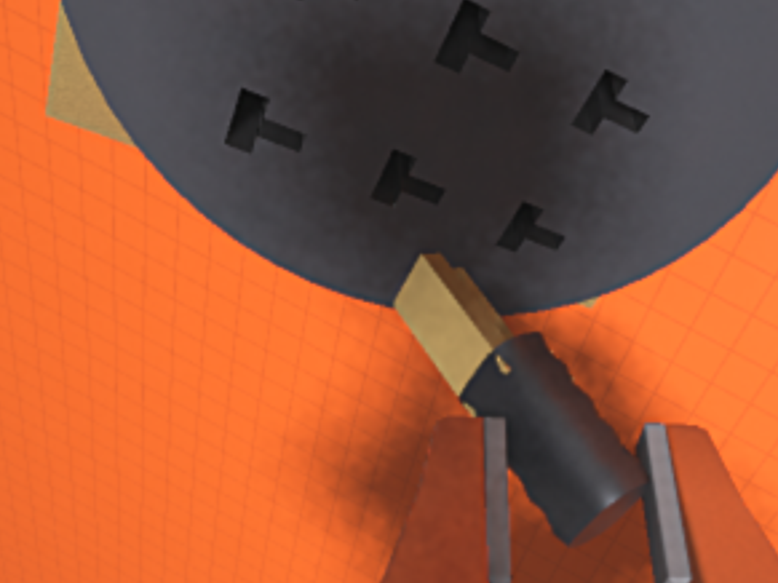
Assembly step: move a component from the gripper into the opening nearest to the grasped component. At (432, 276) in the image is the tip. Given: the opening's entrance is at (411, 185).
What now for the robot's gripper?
Tilt the component's tail end 32° left and 12° closer to the camera, pivoting on its tip. Turn it 3° counterclockwise, as seen from its tail end. Move the component 3 mm left and 2 mm farther from the camera. Then push it straight in.
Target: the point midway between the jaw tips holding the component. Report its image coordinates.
(571, 431)
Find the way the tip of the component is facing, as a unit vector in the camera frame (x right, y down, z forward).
[-0.58, -0.76, 0.30]
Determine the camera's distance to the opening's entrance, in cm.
12.2 cm
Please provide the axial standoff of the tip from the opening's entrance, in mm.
21
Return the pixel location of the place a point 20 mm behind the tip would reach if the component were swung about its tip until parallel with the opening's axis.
(432, 403)
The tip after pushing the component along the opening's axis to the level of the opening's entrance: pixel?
(432, 174)
